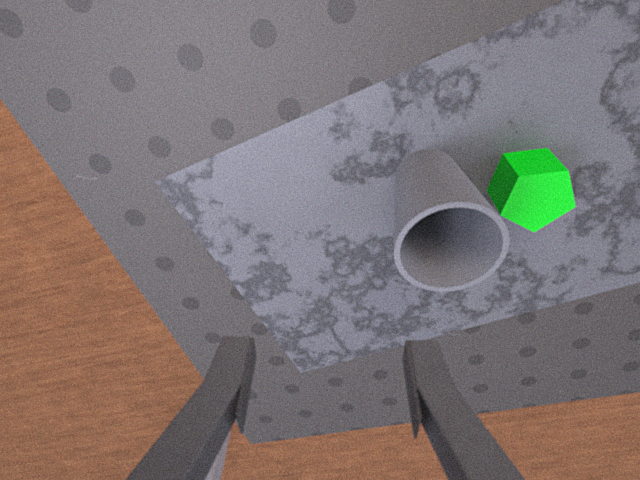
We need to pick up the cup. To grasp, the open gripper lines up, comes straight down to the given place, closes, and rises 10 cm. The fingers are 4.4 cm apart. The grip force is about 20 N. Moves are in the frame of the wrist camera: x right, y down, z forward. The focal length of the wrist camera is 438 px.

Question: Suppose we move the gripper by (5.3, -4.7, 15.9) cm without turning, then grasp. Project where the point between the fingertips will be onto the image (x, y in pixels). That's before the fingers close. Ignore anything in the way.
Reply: (404, 217)

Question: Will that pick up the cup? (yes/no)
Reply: yes
